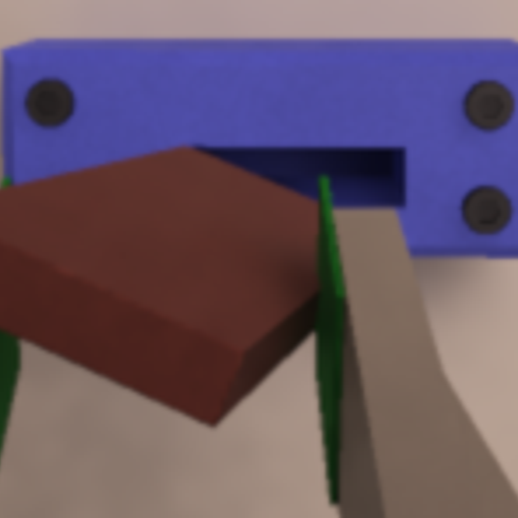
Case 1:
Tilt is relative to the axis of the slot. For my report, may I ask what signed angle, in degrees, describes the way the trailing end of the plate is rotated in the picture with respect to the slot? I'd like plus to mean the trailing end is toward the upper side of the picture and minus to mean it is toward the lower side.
+3°

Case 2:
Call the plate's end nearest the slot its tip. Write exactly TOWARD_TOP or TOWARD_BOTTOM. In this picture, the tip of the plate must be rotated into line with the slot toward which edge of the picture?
TOWARD_TOP

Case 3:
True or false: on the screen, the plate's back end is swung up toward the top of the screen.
True

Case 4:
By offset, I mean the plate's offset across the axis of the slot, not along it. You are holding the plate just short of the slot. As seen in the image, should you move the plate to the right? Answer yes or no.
Yes

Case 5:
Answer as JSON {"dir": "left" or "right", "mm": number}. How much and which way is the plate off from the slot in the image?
{"dir": "left", "mm": 2}

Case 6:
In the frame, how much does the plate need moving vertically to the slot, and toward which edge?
1 mm, toward the top edge

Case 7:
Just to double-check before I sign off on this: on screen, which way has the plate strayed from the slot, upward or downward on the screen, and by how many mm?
Downward, 1 mm

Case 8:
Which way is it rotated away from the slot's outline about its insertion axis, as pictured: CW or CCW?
CW

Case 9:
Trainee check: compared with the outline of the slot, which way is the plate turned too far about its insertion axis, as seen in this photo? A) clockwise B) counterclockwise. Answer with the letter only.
A

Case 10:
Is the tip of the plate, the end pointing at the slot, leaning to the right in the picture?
Yes

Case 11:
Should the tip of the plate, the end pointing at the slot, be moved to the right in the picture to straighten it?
No

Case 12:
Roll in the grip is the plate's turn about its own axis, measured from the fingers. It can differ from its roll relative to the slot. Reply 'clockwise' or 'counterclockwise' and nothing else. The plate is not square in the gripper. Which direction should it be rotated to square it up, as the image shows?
counterclockwise

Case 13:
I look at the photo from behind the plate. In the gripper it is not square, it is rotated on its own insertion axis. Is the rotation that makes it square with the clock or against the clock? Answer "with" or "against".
against

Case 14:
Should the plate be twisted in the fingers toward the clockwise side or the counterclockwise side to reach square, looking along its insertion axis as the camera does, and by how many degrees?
the counterclockwise side, 22 degrees
